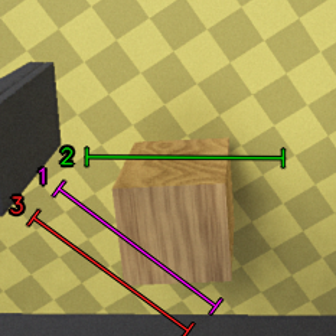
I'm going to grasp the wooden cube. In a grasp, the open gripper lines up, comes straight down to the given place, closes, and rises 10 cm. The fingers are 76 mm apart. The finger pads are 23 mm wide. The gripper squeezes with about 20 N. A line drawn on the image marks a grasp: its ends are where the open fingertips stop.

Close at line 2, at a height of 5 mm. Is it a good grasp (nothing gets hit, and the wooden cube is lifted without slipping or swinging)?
Yes
